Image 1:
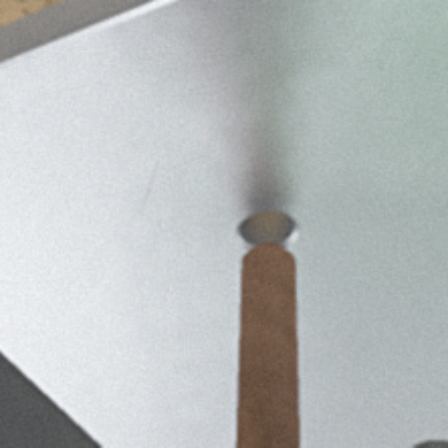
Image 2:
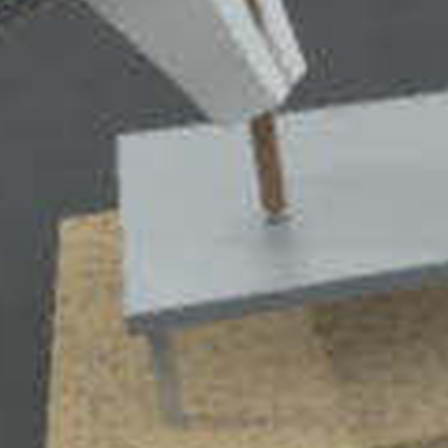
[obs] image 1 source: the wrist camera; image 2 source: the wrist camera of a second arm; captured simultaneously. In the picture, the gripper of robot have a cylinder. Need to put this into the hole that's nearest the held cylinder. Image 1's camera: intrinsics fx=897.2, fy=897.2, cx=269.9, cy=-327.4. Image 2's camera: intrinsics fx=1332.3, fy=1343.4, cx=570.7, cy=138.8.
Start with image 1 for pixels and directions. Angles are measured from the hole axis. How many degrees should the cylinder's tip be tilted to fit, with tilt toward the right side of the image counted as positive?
-4°
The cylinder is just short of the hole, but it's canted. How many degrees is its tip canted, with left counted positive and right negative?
-4°
